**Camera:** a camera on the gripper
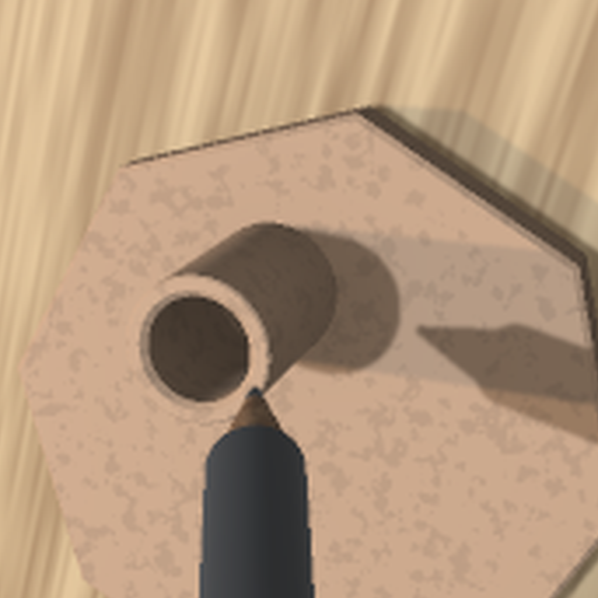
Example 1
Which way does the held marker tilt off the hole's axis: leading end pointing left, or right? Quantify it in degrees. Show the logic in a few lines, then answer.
Leading end at (255, 390)
30 mm back along its center line: (255, 500)
If it were straight, that would be at (175, 466)
The difference has a component of 76.0 px right
At about 8.06 px/mm, that's 76.0 / 8.06 = 9.4 mm
Its tail end leans asin(9.4 / 30) = 18° that way, so its leading end points left
Answer: left, 18°
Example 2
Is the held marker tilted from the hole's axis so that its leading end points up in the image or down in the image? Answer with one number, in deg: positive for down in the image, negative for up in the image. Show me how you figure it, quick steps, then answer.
Leading end at (255, 390)
30 mm back along its center line: (255, 500)
If it were straight, that would be at (175, 466)
The difference has a component of 30.1 px down in the image
At about 7.94 px/mm, that's 30.1 / 7.94 = 3.8 mm
Its tail end leans asin(3.8 / 30) = 7° that way, so its leading end points up in the image
Answer: -7
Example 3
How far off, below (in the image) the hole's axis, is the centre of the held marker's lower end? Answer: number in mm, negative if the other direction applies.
2.0
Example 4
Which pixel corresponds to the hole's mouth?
(196, 352)
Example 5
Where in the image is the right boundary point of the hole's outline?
(248, 357)
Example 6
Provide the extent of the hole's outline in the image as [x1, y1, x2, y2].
[145, 297, 248, 404]
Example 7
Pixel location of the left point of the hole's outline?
(145, 346)
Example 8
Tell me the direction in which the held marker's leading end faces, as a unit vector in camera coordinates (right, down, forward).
[0.00, -0.56, 0.83]
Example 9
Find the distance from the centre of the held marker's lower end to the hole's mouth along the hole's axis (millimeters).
7.5 mm
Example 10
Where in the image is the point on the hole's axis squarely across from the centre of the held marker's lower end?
(177, 367)
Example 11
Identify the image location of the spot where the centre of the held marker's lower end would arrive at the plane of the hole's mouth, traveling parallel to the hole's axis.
(272, 373)
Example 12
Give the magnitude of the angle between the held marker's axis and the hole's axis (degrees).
20°
